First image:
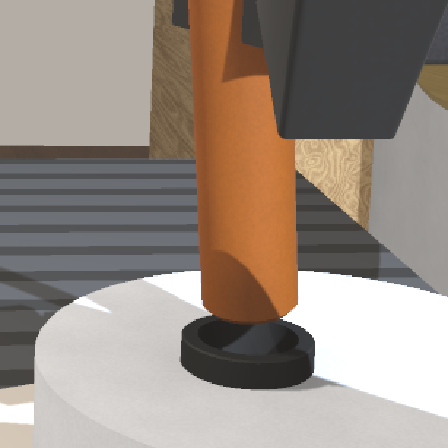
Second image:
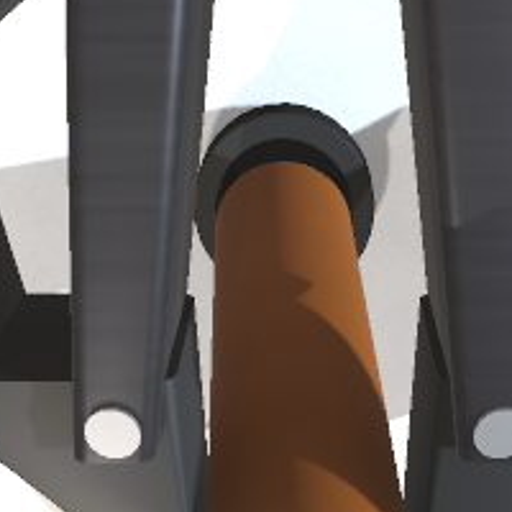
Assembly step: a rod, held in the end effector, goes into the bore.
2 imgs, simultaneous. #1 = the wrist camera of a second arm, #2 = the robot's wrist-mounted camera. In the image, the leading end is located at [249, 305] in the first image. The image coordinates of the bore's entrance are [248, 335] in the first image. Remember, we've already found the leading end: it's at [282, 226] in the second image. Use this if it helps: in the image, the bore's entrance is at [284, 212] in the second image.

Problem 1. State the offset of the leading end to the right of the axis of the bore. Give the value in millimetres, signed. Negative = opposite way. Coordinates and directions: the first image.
+0.1

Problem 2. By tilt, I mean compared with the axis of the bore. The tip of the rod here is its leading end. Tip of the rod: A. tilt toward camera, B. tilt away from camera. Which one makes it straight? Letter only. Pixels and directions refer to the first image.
A

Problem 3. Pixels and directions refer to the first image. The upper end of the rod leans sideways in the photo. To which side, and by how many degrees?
Left, 4°

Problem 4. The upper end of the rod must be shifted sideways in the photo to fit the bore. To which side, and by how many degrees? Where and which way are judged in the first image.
Right, 4°

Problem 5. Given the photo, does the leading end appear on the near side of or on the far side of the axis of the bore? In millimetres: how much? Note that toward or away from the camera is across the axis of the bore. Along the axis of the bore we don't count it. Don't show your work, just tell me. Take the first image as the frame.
Far side, 0.1 mm
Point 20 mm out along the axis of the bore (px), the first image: [252, 249]
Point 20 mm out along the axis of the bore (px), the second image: [281, 257]
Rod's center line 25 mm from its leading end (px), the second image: [289, 309]
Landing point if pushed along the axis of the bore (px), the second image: [283, 212]
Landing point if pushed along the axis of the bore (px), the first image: [248, 335]
